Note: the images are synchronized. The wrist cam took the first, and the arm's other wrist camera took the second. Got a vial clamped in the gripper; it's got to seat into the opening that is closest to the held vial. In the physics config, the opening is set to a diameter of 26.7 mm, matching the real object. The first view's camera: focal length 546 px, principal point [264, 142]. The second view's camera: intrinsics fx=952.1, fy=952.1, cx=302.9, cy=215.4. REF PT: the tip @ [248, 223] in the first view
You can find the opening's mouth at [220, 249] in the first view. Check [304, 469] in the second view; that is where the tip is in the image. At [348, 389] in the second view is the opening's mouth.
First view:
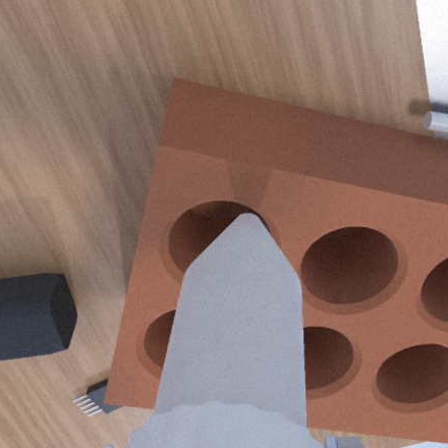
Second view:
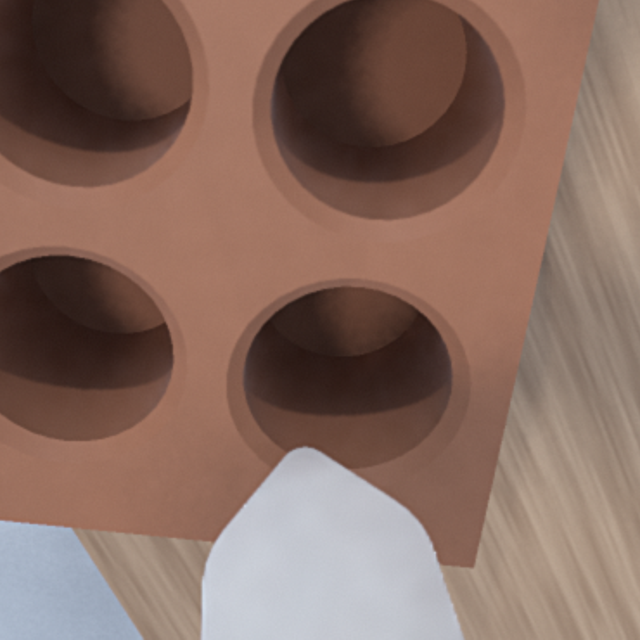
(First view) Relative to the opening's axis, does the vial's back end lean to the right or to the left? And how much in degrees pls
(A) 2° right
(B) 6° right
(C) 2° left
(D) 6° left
D
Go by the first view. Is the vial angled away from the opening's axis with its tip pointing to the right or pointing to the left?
Right
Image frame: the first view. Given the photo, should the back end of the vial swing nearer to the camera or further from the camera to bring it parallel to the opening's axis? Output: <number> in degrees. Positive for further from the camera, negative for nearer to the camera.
-3
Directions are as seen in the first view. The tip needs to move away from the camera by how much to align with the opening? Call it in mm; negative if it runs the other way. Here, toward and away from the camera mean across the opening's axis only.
9
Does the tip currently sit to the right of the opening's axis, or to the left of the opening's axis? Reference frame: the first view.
Right
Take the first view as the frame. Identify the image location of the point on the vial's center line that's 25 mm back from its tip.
[240, 300]
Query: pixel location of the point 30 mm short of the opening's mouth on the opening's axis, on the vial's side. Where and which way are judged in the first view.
[220, 341]
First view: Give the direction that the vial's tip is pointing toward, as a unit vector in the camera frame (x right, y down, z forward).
[0.03, -0.50, 0.86]
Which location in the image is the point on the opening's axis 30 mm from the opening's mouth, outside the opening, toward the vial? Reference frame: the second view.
[357, 554]
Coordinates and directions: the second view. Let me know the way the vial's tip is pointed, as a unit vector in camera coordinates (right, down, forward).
[-0.08, -0.29, 0.95]
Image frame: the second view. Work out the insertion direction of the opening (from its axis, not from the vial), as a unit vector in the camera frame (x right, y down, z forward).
[0.01, -0.36, 0.93]
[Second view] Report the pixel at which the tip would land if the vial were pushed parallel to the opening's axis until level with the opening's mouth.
[304, 458]
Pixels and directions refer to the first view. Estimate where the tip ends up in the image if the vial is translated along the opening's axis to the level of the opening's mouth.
[247, 217]
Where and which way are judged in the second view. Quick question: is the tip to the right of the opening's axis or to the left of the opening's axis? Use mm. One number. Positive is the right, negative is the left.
-6
